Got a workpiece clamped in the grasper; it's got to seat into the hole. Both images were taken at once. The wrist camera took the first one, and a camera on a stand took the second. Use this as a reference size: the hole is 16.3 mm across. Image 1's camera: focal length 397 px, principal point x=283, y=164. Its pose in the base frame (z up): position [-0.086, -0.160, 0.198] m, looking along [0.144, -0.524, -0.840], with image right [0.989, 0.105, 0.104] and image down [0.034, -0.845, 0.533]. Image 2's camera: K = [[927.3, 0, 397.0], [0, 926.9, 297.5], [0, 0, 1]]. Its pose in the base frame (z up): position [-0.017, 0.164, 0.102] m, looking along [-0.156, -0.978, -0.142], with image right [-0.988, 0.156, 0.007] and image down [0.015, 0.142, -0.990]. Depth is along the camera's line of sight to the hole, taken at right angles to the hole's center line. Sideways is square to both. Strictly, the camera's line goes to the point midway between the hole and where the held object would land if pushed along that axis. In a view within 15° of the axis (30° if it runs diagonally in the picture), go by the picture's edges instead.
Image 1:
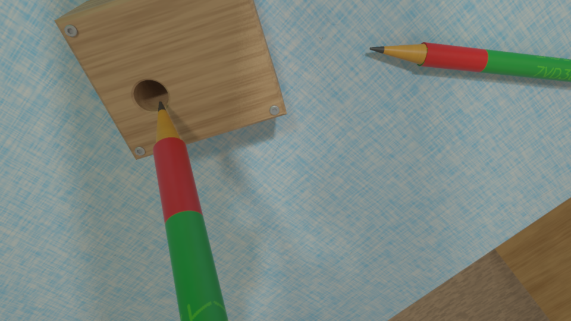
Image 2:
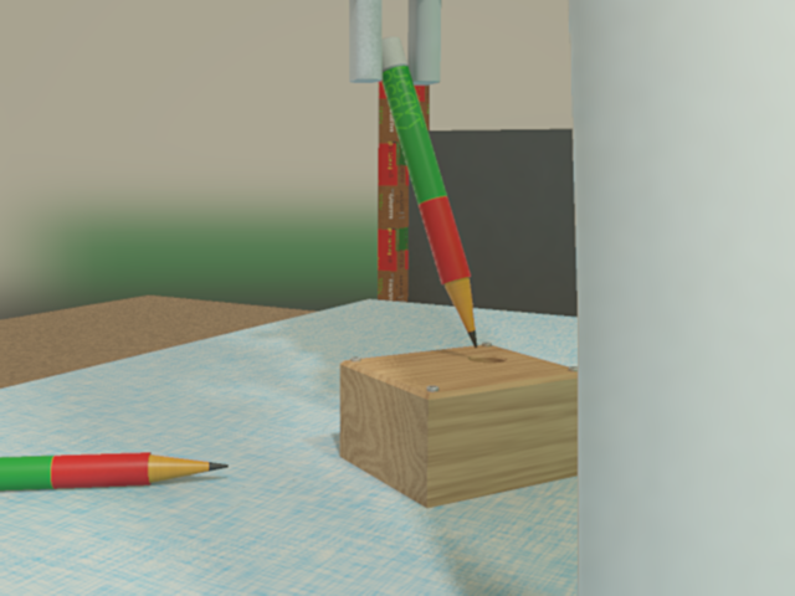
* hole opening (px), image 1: x=150, y=96
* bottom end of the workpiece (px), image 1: x=160, y=102
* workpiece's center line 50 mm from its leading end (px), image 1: x=176, y=180
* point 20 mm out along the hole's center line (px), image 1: x=142, y=114
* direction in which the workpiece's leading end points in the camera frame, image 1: [-0.32, -0.72, 0.62]
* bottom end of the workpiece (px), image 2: x=476, y=348
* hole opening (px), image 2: x=487, y=358
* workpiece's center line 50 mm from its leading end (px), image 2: x=445, y=243
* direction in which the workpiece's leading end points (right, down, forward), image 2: [0.28, 0.96, -0.07]
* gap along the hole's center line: 5.1 mm
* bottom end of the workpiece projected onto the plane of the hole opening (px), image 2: x=476, y=359
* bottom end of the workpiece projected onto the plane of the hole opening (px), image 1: x=162, y=98

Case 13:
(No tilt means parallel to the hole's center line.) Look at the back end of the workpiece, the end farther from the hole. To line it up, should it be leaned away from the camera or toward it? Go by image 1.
Toward it

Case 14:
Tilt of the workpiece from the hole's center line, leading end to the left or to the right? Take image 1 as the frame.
left

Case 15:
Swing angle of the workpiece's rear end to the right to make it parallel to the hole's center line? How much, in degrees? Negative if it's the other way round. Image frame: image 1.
-19

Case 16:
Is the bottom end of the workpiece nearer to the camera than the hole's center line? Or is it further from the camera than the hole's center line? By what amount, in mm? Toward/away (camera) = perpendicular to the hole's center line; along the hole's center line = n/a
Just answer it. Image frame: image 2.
nearer, 1.0 mm

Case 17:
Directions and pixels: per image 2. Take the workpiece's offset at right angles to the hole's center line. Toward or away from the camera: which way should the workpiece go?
Away from the camera
